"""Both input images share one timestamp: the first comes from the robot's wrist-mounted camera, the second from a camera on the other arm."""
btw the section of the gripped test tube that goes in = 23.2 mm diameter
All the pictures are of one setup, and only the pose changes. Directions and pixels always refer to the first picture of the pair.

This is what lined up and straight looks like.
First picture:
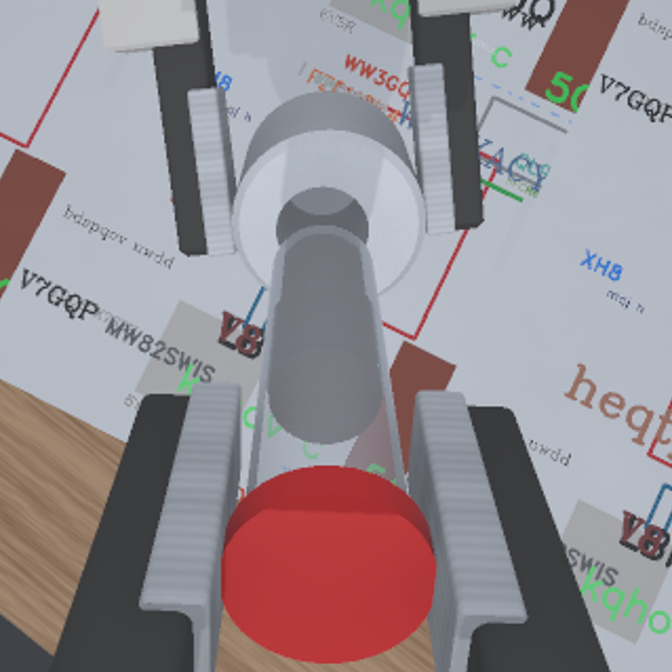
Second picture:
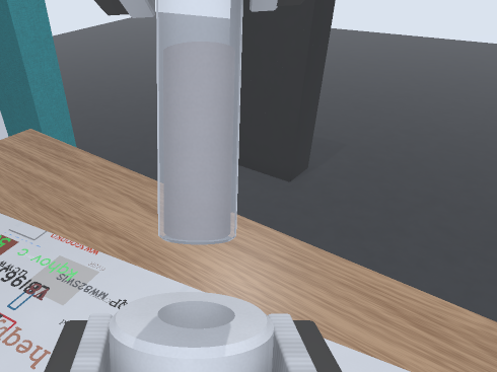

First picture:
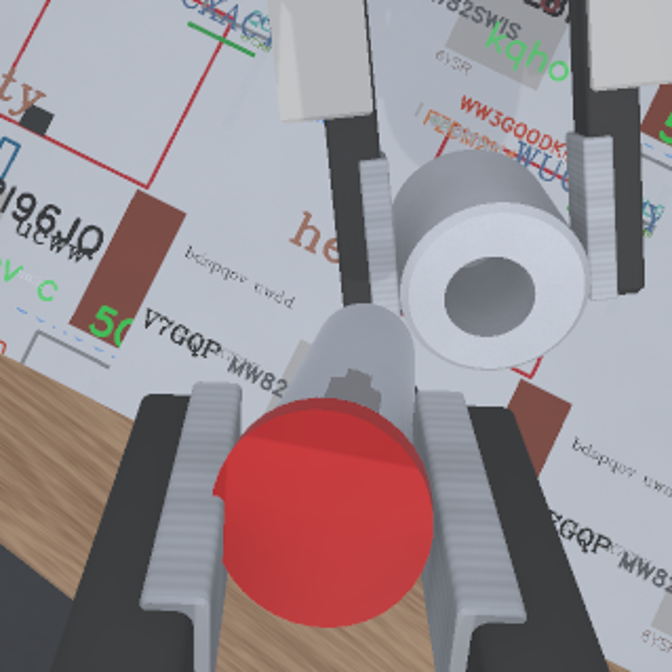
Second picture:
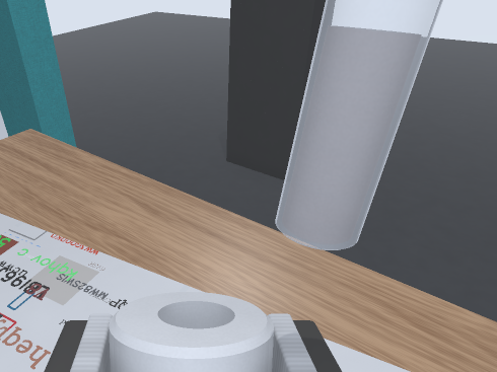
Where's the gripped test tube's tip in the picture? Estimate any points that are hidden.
(364, 351)
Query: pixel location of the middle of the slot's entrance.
(489, 297)
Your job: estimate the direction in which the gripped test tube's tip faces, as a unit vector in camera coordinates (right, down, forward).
[0.13, -0.08, 0.99]

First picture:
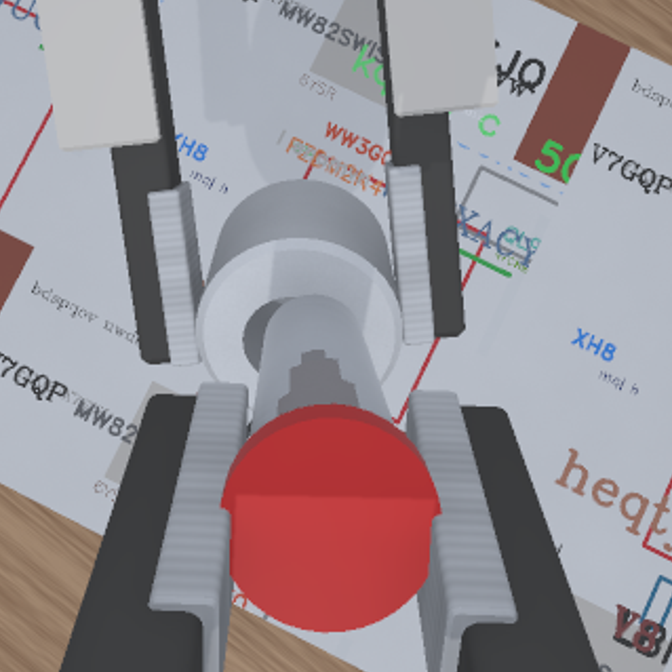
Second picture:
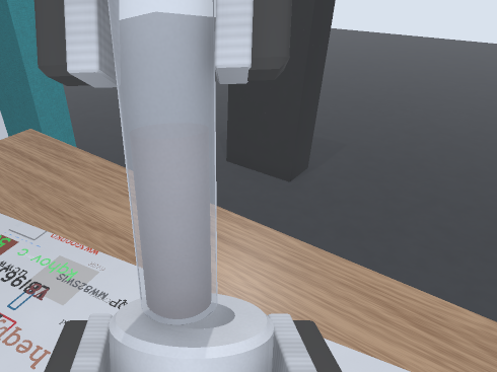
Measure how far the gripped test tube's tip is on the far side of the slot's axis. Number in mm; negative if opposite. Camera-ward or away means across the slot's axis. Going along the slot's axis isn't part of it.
-2.1
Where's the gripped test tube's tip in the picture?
(313, 342)
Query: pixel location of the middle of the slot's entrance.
(292, 341)
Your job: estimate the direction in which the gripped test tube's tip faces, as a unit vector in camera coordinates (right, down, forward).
[-0.02, -0.11, 0.99]

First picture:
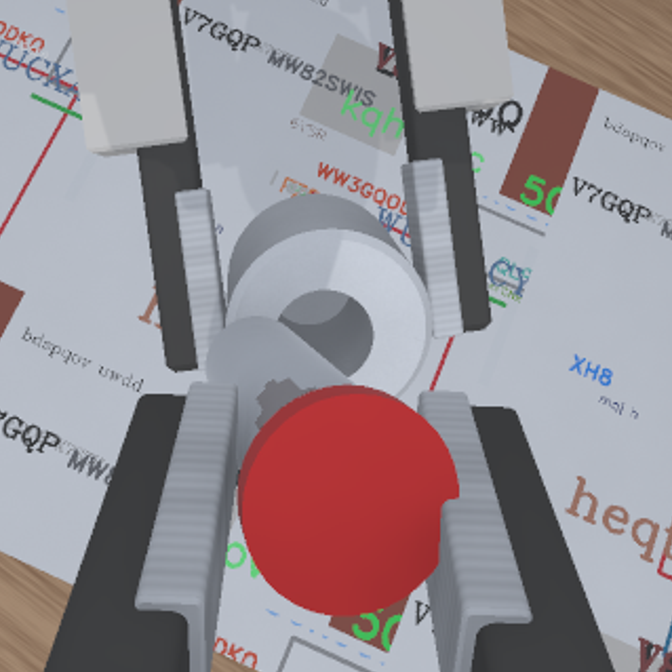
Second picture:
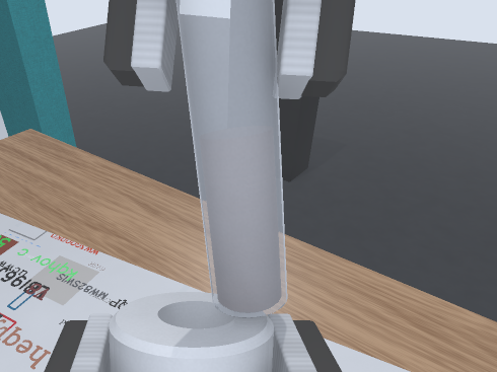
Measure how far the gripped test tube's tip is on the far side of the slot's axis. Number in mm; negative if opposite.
2.7
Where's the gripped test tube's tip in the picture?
(254, 365)
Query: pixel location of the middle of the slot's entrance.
(323, 337)
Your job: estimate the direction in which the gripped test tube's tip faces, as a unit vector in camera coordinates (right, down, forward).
[-0.19, -0.03, 0.98]
